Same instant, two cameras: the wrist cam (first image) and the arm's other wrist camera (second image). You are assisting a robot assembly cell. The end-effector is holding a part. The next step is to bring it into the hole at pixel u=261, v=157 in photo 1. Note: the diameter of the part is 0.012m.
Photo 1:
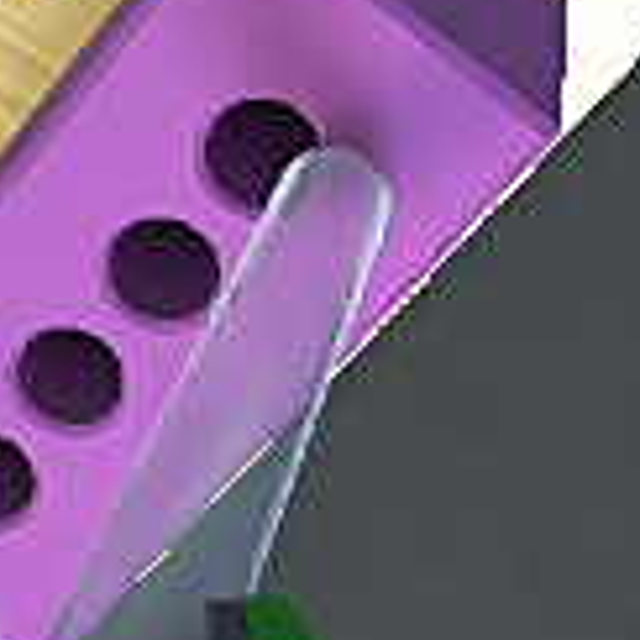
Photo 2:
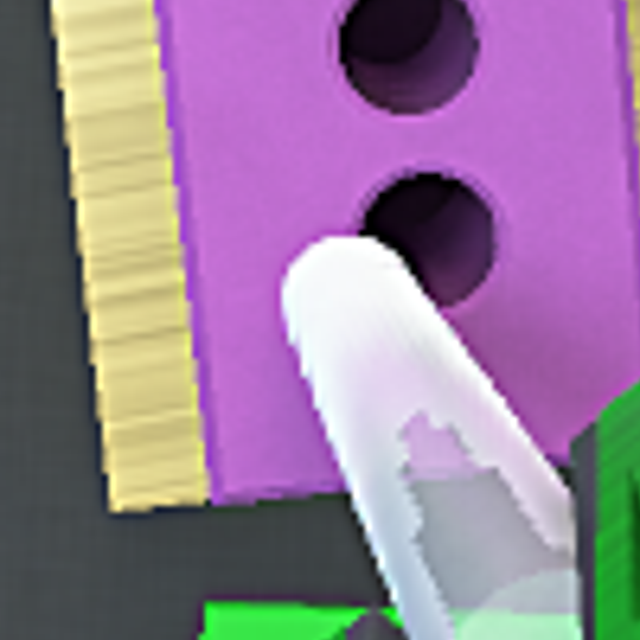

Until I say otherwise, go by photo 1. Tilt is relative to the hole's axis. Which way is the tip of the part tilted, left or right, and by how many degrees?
Right, 3 degrees

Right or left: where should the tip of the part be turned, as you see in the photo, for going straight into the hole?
left

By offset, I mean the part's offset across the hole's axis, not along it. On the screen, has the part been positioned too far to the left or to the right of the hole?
It has been positioned too far to the right.

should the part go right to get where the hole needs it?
no

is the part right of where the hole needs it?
yes
